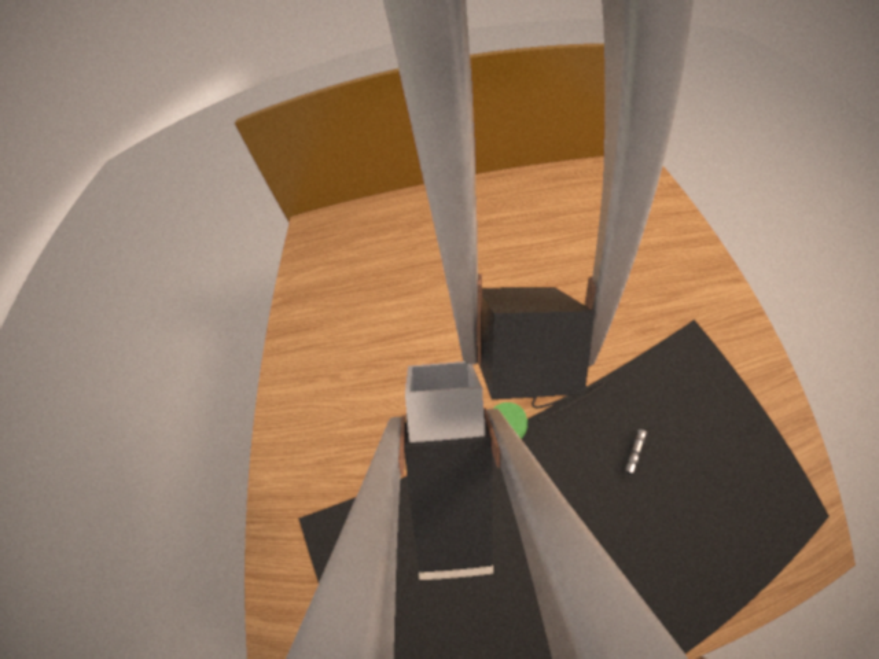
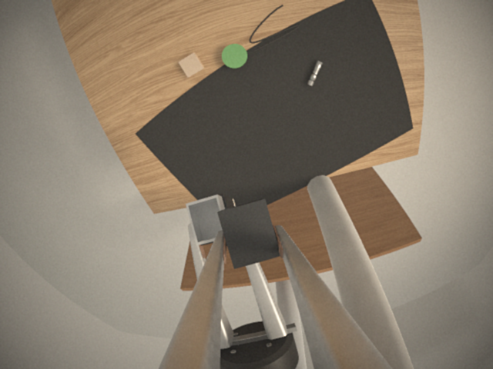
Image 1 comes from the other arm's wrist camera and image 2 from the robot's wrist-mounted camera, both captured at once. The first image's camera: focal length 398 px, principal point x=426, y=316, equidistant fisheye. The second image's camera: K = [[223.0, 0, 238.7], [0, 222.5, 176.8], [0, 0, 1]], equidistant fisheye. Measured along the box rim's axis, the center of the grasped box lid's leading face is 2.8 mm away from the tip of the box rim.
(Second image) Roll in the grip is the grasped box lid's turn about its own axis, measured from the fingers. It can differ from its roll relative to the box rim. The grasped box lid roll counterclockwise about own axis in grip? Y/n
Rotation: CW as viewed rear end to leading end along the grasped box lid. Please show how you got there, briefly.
Across its leading end, its midline runs from x=228, y=234 to x=268, y=223
Square in the fingers, that would run from x=227, y=230 to x=268, y=227
So it's rolled about 11° counterclockwise
=> yes
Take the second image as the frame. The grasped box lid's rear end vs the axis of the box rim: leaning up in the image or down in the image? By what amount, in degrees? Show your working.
Leading end at x=248, y=229
20 mm back along its center line: x=249, y=233
If it were straight, that would be at x=246, y=230
The difference has a component of 2.2 px down in the image
At about 1.47 px/mm, that's 2.2 / 1.47 = 1.5 mm
Its rear end leans asin(1.5 / 20) = 4° that way, so its leading end points up in the image
=> down, 4°
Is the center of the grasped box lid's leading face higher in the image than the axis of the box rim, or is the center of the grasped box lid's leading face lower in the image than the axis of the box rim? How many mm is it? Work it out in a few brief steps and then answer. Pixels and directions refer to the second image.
Leading end at x=248, y=229, box rim at x=206, y=220
Gap along the axis ≈ 2.8 mm
Pushed straight on, it lands at x=248, y=228
Its miss has a component of 8.0 px down in the image
Scale that way ≈ 1.27 px/mm
Offset = 8.0 / 1.27 = 6.3 mm
=> lower, 6.3 mm
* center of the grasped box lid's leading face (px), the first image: x=525, y=373
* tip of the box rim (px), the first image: x=441, y=375
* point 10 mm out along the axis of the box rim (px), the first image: x=439, y=351
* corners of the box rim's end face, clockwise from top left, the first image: x=408, y=365, x=470, y=360, x=482, y=387, x=404, y=394
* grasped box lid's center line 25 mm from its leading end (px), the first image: x=528, y=306
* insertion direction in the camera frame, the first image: [0.08, 0.98, 0.17]
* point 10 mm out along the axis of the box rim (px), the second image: x=203, y=220
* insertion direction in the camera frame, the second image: [0.09, 0.17, 0.98]
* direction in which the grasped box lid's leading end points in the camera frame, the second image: [0.01, 0.10, 1.00]
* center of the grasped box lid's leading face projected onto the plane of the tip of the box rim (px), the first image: x=525, y=381
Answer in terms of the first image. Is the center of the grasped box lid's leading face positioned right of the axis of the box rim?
yes
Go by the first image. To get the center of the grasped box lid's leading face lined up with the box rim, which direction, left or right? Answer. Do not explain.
left
